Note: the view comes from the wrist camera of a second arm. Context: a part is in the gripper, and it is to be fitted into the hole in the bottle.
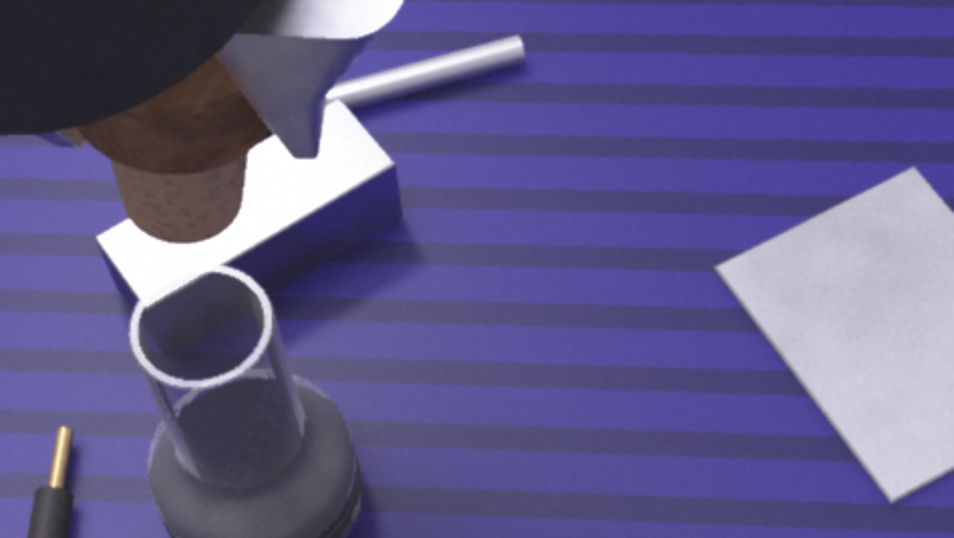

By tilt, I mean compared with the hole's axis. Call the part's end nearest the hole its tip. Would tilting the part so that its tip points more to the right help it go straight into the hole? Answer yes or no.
yes
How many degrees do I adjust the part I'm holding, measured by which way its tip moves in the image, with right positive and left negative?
8.5°
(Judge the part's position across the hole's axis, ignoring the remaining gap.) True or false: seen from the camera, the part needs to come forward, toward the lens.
True
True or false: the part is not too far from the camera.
False
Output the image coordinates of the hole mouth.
(201, 325)
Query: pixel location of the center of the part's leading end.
(183, 195)
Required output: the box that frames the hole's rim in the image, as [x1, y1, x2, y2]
[137, 271, 264, 380]
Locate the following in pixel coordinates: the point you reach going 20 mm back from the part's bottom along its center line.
(177, 124)
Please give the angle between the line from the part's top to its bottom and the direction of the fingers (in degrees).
19.2
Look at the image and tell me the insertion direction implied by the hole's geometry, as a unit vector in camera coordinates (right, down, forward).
[0.06, 0.45, 0.89]
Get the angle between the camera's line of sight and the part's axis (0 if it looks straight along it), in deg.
36.6
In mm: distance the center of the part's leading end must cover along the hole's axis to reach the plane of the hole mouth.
39.9 mm
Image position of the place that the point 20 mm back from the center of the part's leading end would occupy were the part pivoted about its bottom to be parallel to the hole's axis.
(159, 125)
